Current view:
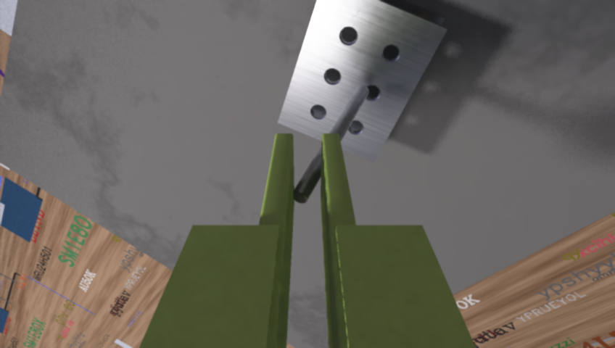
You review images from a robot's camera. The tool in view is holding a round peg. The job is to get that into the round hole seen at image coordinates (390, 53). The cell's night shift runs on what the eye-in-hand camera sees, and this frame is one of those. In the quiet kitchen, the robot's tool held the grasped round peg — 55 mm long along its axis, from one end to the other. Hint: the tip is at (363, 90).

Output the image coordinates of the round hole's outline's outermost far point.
(388, 61)
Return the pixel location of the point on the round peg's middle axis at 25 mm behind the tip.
(338, 132)
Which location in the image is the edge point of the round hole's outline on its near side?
(392, 45)
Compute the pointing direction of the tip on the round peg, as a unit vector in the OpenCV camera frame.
[0.41, -0.68, 0.61]
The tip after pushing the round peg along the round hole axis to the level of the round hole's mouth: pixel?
(365, 82)
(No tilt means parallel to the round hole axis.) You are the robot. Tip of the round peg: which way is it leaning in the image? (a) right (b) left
a
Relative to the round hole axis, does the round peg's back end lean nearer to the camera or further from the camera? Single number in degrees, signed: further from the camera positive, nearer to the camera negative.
+13
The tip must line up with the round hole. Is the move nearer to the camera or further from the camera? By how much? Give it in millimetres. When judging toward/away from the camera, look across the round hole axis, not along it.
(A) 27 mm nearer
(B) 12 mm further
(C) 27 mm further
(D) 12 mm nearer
D
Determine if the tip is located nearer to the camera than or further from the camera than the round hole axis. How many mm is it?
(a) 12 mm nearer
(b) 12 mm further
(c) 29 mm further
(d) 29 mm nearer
b
